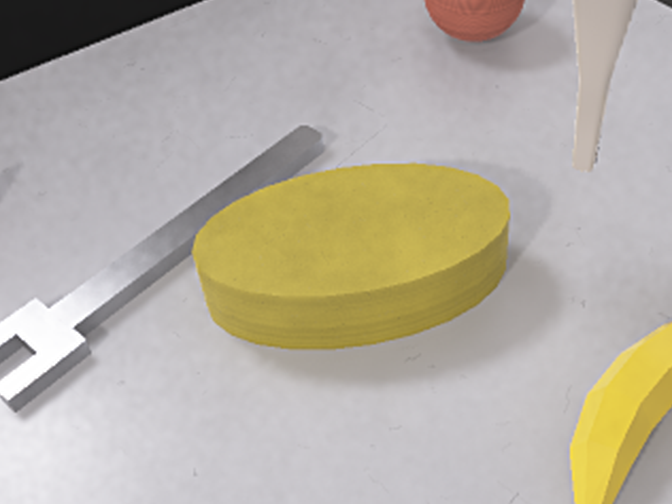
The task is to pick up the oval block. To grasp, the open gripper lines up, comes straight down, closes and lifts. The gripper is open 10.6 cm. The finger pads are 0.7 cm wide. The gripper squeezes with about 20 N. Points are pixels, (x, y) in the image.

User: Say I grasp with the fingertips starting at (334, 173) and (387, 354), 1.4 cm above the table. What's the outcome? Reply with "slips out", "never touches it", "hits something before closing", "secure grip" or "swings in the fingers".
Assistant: secure grip
